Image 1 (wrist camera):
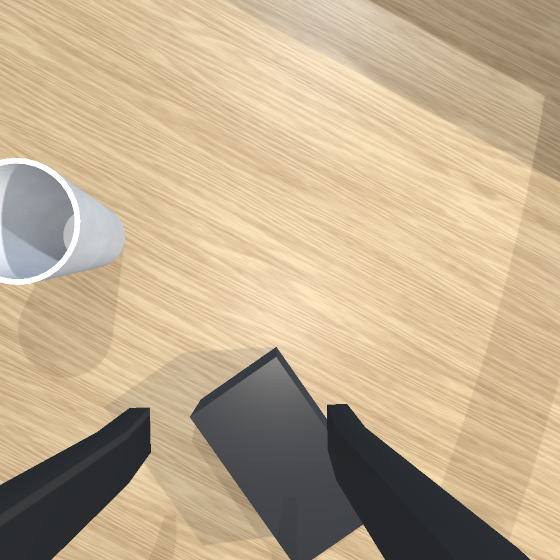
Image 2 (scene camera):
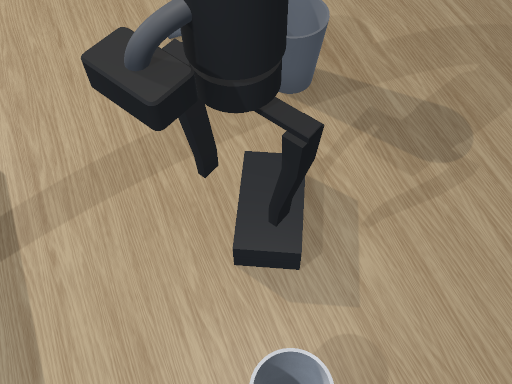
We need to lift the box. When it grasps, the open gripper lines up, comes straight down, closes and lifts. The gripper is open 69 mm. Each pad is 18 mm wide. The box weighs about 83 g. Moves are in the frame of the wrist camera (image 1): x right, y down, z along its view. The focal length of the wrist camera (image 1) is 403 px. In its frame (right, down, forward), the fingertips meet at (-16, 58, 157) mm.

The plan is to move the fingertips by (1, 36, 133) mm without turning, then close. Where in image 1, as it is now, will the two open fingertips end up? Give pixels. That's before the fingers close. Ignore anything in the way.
(210, 411) and (306, 409)

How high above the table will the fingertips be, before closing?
16 mm

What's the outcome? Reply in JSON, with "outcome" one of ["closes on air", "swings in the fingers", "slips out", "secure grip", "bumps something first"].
{"outcome": "bumps something first"}
